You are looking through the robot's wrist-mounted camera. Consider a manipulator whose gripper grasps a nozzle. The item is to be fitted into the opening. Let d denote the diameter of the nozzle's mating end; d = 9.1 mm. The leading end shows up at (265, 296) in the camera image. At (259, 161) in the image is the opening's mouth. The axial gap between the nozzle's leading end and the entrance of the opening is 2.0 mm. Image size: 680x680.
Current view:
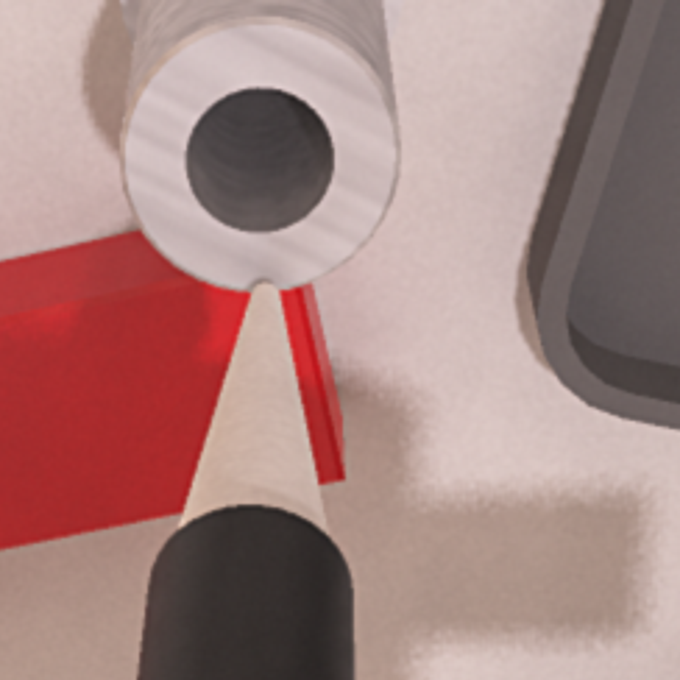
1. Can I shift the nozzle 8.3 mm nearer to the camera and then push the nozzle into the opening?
Yes. It's already straight, so go ahead.

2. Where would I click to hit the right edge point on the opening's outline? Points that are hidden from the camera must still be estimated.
(334, 161)

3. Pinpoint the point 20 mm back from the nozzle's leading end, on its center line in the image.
(258, 436)

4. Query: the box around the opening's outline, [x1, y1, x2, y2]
[185, 87, 334, 232]

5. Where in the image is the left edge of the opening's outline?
(185, 162)

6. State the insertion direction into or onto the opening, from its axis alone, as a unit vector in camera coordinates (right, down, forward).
[0.04, -0.59, 0.80]

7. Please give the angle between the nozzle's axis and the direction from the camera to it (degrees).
23.5°

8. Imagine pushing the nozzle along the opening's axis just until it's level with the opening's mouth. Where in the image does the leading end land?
(265, 283)

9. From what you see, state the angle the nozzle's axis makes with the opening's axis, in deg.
1.1°
